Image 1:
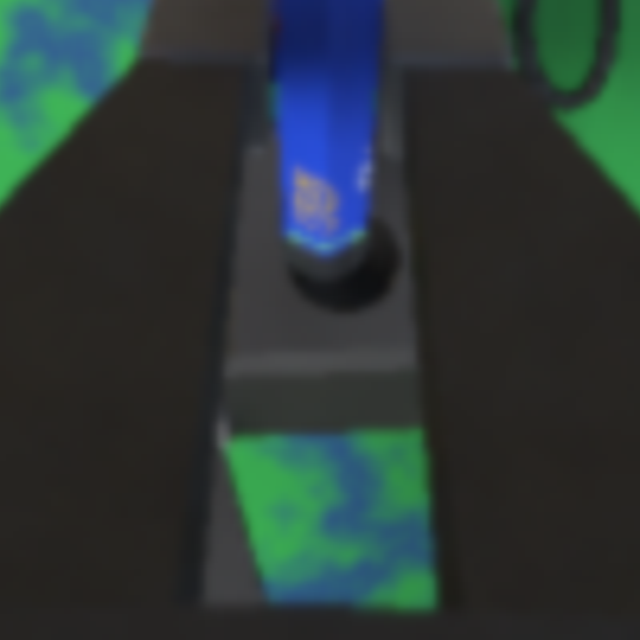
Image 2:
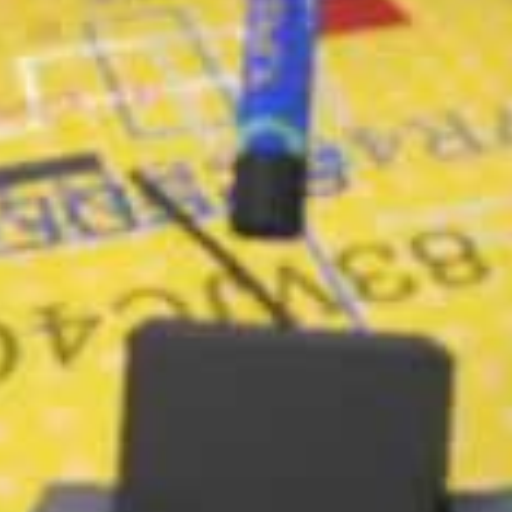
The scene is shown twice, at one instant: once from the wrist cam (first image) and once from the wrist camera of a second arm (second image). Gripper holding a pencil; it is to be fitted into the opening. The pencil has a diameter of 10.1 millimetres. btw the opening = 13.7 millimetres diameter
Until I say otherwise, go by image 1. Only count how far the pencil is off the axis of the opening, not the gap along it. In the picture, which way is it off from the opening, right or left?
left
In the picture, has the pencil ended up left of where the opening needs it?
Yes
